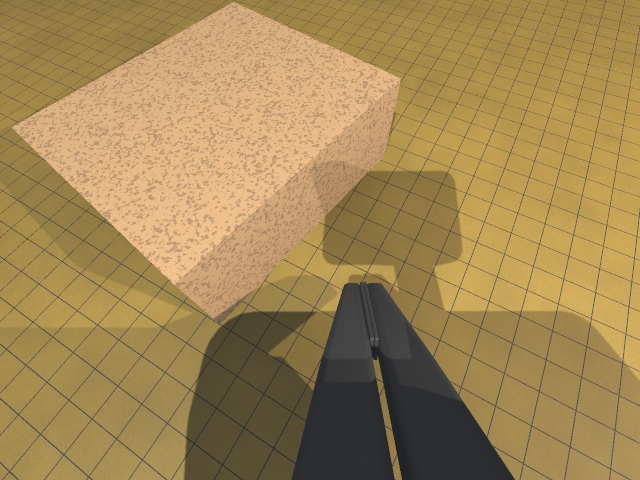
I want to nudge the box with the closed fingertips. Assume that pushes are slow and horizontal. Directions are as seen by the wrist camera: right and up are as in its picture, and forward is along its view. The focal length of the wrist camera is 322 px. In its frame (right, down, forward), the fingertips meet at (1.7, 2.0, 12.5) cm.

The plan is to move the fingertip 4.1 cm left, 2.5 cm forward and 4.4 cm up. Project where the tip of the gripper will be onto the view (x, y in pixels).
(268, 187)

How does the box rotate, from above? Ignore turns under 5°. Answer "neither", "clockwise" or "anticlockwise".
neither
